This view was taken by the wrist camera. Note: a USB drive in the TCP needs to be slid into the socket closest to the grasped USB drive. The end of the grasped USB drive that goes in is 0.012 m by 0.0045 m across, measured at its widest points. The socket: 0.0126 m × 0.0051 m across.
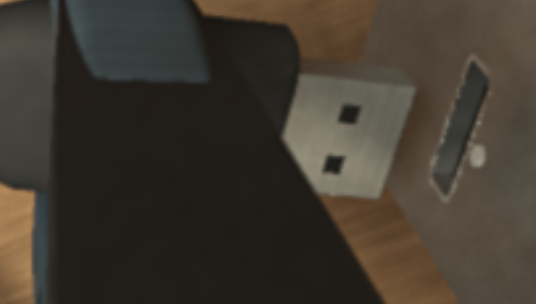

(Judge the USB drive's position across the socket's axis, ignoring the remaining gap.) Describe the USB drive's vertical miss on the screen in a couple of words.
Too far down
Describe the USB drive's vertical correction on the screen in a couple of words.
Move it up
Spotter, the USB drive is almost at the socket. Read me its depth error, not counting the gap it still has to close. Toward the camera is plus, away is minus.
-0.9 mm
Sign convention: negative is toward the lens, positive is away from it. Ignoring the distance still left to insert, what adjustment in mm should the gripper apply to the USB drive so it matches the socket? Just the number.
-0.9
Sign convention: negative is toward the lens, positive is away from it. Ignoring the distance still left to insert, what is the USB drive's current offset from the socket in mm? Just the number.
0.9
